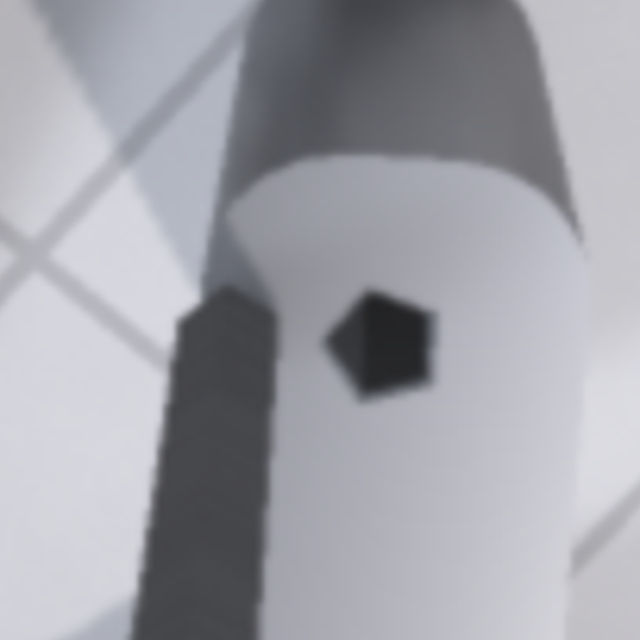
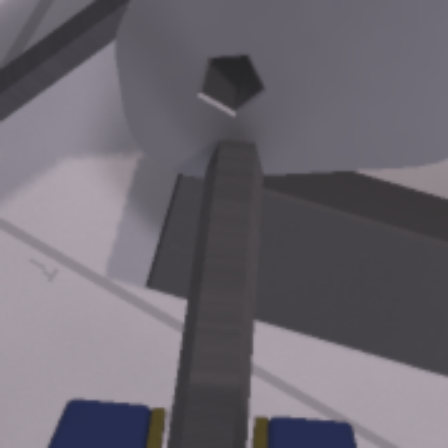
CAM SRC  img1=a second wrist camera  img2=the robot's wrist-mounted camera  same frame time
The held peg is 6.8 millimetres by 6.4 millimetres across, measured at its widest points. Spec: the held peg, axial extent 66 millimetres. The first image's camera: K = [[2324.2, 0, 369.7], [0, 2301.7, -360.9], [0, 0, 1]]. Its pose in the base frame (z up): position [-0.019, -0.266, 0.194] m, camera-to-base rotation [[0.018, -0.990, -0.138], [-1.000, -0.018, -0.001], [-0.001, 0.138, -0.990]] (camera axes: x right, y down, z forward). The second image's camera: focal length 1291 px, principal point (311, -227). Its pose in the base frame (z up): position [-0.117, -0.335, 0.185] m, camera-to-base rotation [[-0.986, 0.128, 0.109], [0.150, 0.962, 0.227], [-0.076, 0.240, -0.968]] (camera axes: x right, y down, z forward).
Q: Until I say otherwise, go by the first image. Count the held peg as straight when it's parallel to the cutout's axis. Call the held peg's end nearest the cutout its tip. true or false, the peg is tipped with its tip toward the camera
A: true
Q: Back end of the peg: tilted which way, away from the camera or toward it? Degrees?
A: Away from the camera, 4.8°
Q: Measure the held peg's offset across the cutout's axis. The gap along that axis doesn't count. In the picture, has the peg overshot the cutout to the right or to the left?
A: It has overshot to the left.
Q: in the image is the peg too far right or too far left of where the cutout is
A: too far left
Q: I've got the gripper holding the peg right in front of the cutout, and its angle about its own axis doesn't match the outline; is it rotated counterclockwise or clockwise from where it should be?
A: It's rotated 11.9° clockwise from where it should be.
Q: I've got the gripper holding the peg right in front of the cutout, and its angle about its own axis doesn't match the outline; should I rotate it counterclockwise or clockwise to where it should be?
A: Rotate it 11.9° counterclockwise.
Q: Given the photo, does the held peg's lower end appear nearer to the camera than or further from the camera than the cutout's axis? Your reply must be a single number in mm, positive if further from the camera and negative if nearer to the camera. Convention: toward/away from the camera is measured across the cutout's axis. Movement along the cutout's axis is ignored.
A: -0.5
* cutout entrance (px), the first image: (383, 346)
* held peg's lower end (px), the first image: (229, 332)
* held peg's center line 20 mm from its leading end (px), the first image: (211, 509)
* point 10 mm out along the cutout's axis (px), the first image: (384, 417)
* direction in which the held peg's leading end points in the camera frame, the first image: [-0.01, -0.22, 0.98]
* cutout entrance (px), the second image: (230, 83)
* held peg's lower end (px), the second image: (235, 162)
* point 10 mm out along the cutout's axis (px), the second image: (217, 126)
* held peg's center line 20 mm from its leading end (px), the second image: (225, 262)
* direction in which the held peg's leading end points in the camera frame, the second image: [-0.01, -0.22, 0.98]
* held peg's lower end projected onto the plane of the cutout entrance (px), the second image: (236, 161)
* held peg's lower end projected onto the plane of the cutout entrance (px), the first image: (230, 329)
